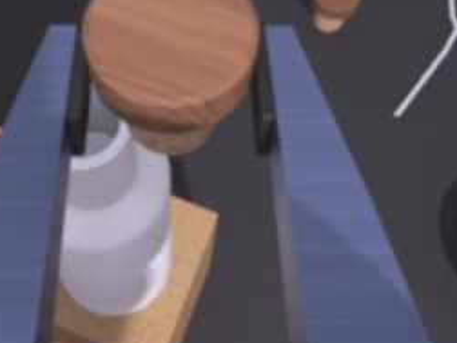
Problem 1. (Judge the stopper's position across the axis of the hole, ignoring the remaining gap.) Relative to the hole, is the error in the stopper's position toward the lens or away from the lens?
Toward the lens

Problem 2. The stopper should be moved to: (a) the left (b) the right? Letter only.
a

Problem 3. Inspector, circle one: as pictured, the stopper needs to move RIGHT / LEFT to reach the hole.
Left
